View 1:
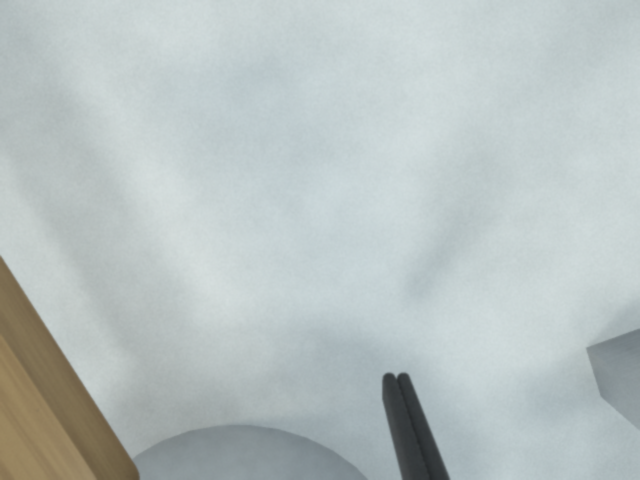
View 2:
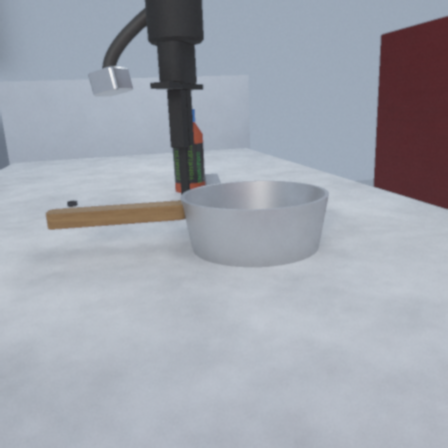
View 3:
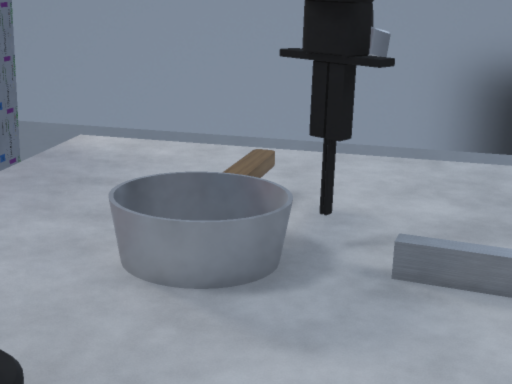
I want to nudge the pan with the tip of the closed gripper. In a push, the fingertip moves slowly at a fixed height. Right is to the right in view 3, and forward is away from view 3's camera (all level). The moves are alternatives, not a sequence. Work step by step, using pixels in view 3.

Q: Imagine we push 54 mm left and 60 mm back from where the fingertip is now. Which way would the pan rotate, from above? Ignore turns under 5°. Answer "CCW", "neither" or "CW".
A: Center of mass: [204, 231]
Path: [325, 213] to [259, 236]
Looking along the push, its line passes 54 mm left of the center of mass.
Pushing on the left turns it clockwise.
Answer: CW

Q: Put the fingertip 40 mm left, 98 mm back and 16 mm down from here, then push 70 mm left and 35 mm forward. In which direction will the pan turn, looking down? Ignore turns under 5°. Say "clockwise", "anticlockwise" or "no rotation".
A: Center of mass: [204, 231]
Path: [278, 277] to [180, 256]
Looking along the push, its line passes 40 mm left of the center of mass.
Pushing on the left turns it clockwise.
Answer: clockwise

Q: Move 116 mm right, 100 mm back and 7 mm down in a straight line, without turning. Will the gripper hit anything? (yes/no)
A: Path of the gripper's tip: [325, 213] to [508, 271]
Height above the table: 28 mm to 21 mm
After 66 mm, a finger hits the solid steel bar at [399, 237].
Answer: yes
